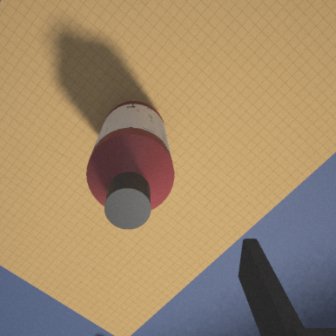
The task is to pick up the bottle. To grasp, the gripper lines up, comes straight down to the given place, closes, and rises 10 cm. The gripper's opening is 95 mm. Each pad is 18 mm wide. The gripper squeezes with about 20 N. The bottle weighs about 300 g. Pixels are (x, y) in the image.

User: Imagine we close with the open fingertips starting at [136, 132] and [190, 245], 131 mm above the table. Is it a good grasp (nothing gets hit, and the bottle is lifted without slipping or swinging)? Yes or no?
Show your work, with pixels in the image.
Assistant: Way in: clear.
The fingers overlap it by 33 mm from their tips.
They meet a corner or a slope.
That's too steep for friction to hold.
Answer: No
